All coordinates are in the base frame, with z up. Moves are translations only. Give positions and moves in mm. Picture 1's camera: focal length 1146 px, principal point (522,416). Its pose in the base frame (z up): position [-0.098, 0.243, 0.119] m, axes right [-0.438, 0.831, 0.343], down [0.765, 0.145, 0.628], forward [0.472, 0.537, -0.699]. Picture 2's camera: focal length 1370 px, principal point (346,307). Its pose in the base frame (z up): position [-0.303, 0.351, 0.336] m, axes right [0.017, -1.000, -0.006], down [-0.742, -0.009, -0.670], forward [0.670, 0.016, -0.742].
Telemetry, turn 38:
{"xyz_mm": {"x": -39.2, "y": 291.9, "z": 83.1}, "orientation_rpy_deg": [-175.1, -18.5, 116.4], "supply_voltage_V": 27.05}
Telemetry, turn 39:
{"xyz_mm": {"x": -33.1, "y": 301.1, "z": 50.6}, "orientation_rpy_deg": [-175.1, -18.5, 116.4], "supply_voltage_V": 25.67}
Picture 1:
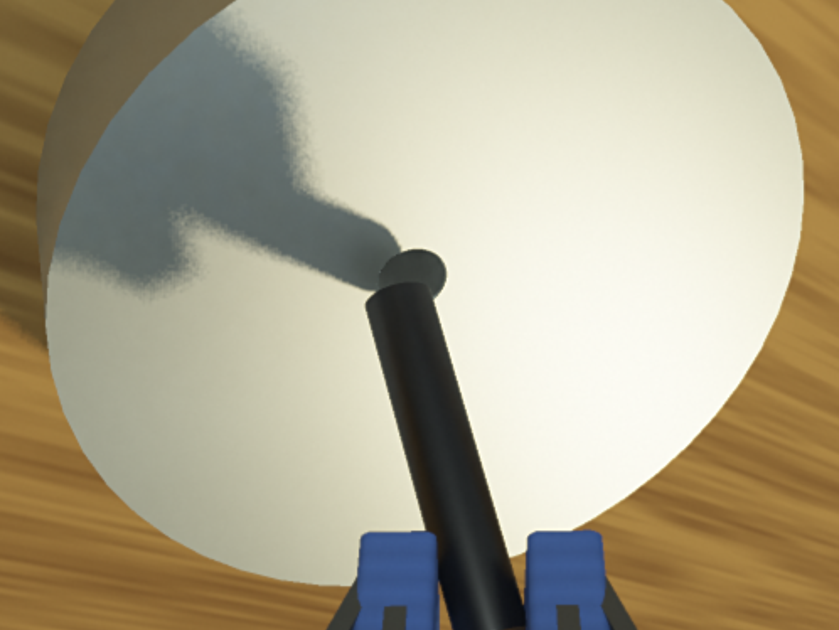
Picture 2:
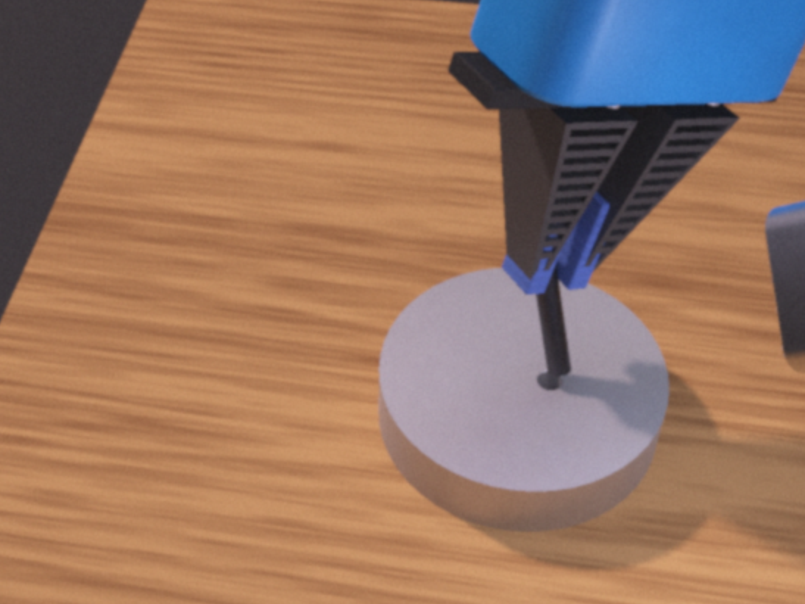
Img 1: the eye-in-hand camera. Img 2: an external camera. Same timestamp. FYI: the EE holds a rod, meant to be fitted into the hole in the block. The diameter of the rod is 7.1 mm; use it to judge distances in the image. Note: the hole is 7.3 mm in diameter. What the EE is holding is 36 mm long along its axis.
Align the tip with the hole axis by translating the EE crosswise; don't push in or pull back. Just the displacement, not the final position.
{"x": -0.6, "y": 2.5, "z": 0.0}

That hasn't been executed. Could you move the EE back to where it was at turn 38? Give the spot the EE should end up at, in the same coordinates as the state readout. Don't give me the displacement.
{"x": -39.2, "y": 291.9, "z": 83.1}

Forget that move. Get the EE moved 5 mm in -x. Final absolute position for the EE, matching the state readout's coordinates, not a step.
{"x": -38.1, "y": 301.1, "z": 50.6}
